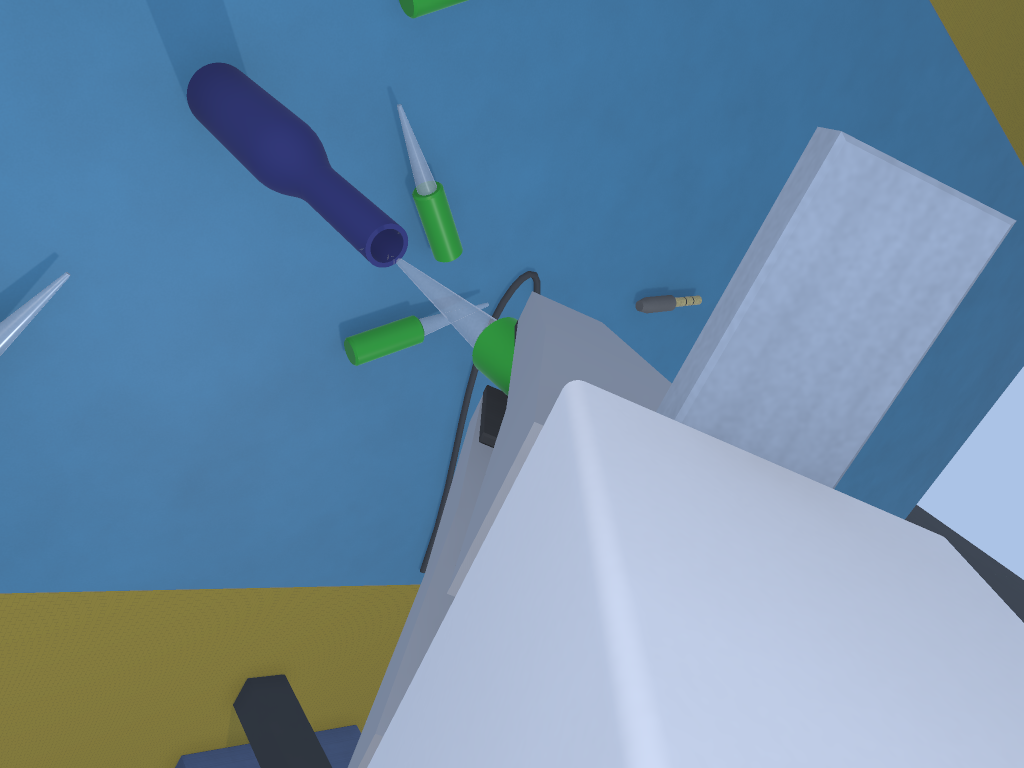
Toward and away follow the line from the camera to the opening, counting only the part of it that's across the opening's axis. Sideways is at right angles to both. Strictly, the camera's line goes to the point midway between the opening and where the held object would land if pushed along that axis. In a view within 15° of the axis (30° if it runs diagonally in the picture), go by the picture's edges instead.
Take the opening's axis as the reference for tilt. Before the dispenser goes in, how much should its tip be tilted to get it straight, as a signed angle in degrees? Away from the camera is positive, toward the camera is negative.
+4°
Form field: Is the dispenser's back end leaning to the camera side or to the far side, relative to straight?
The back end leans 4° to the far side.
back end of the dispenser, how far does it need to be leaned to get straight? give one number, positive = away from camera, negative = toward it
-4°
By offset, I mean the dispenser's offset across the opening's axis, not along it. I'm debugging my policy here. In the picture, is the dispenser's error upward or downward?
Downward
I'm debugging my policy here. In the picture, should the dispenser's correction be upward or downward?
Upward
